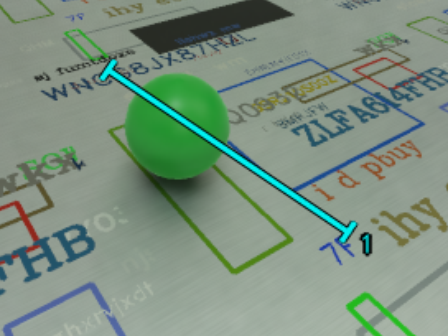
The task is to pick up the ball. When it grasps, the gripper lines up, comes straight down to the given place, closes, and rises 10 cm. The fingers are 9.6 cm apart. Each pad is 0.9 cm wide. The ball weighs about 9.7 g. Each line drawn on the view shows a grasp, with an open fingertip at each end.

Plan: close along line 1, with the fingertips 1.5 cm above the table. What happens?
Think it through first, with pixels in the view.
Open fingertips: (108, 70) and (348, 232)
Way in: clear.
The fingers overlap it by 1.7 cm from their tips.
Width at the pads: 3.1 cm
Once gripped, the pads press on it head-on.
Weight: about 9.7 g
Center of mass: (177, 125), 0.4 cm horizontally from the middle of where it's gripped
The pads can hold that.
Answer: It's held firmly, and lifts cleanly.
